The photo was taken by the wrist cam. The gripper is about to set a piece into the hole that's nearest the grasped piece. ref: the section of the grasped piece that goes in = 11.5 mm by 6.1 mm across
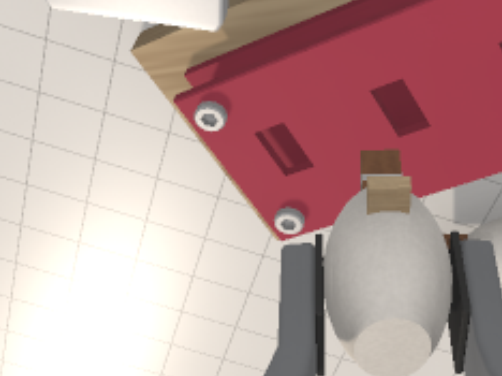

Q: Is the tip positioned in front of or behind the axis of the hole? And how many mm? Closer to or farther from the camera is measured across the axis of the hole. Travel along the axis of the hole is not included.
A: In front, 4.7 mm

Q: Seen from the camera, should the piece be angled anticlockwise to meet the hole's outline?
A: Yes

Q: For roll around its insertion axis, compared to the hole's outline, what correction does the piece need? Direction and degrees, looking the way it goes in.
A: Counterclockwise 29°

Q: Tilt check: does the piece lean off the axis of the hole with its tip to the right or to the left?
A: Left

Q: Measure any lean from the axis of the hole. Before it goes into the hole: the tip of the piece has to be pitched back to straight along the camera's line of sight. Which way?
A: Away from the lens

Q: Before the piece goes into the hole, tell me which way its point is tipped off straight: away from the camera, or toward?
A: Toward
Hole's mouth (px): (400, 108)
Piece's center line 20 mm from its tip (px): (386, 272)
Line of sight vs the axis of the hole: 38°
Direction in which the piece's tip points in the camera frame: [-0.03, -0.62, 0.78]
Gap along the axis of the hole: 24.0 mm
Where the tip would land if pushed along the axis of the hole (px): (389, 87)
